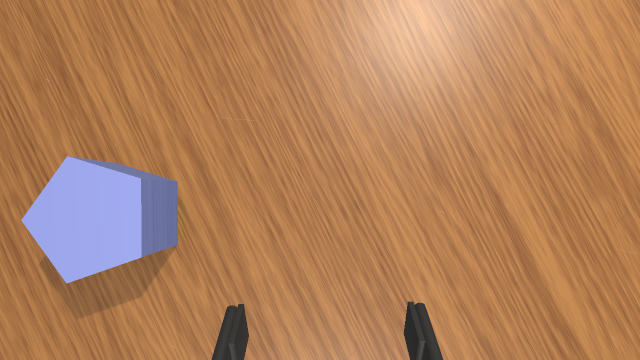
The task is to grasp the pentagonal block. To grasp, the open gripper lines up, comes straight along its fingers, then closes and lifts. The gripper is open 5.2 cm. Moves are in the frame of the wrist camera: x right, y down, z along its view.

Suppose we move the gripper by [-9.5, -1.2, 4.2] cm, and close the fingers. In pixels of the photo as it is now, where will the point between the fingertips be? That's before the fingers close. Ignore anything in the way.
[111, 254]

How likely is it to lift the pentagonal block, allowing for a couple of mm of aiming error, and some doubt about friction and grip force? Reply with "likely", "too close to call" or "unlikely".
likely
